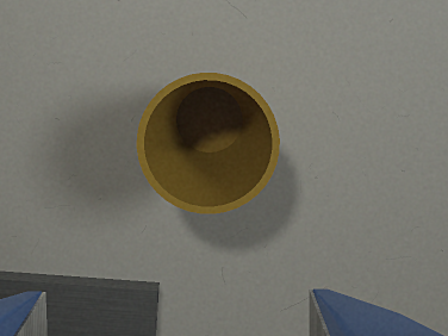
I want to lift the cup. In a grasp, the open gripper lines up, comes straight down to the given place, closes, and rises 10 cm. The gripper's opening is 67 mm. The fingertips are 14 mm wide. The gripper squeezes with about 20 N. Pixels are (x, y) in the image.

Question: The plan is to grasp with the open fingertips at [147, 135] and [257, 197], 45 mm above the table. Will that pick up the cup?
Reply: No.
